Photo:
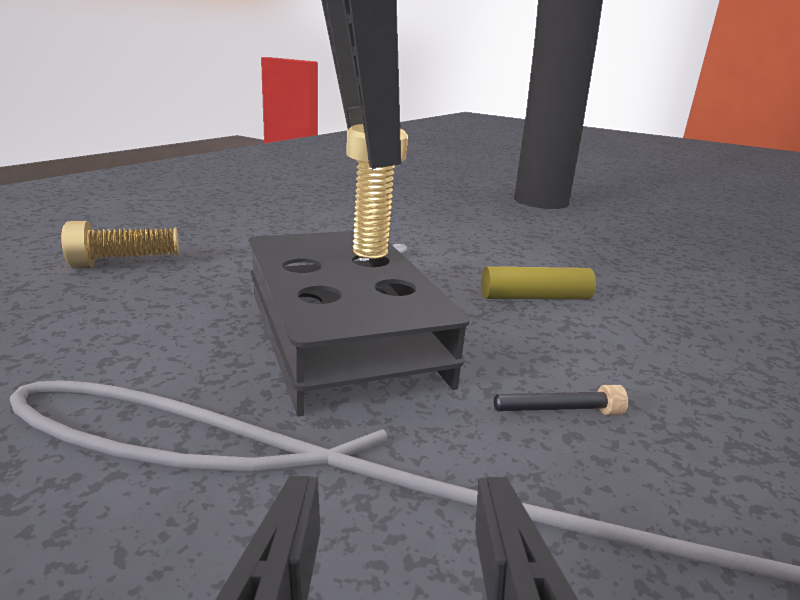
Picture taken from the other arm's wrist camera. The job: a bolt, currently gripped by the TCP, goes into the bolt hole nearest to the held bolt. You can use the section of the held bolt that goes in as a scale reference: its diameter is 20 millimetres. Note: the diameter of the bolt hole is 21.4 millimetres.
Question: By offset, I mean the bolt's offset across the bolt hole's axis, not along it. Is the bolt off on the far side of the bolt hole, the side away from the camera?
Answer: Yes
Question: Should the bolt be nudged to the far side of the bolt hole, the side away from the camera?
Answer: No
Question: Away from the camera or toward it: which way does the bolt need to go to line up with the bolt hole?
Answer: toward
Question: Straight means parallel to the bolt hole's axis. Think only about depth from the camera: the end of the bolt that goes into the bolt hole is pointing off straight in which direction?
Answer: Away from the camera
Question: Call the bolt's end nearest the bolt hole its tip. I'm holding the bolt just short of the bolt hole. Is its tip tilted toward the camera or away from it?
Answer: Away from the camera.
